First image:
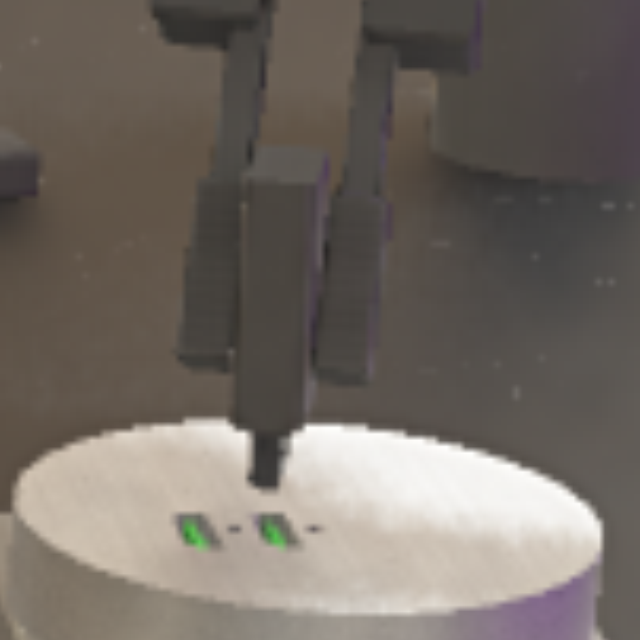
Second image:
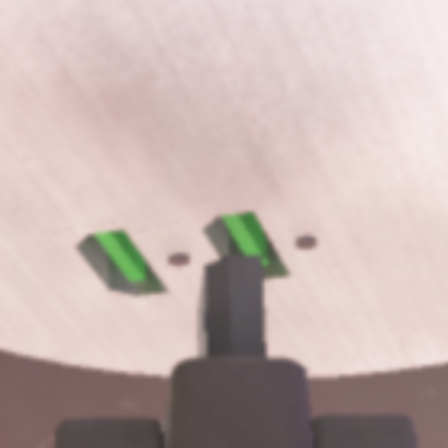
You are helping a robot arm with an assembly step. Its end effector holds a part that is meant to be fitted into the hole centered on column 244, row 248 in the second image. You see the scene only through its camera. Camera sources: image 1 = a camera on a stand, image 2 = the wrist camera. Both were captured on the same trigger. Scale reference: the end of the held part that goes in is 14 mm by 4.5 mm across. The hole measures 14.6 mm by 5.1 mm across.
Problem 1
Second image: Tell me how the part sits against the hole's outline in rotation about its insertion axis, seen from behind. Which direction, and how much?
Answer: Clockwise, 18.1 degrees

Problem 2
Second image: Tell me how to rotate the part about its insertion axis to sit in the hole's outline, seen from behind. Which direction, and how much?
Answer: Counterclockwise, 18.1 degrees

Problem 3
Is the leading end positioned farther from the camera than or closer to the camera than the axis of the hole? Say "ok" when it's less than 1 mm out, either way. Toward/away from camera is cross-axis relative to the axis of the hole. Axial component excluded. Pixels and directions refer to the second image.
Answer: Closer
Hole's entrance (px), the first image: [275, 530]
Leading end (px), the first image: [268, 474]
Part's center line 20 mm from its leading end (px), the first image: [276, 336]
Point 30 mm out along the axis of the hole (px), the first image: [292, 321]
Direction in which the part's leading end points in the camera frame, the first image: [-0.06, 0.98, 0.18]
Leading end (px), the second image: [227, 286]
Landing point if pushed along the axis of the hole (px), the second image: [224, 218]
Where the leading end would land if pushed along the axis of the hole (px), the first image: [264, 514]

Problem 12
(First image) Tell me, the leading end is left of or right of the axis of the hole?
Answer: Left
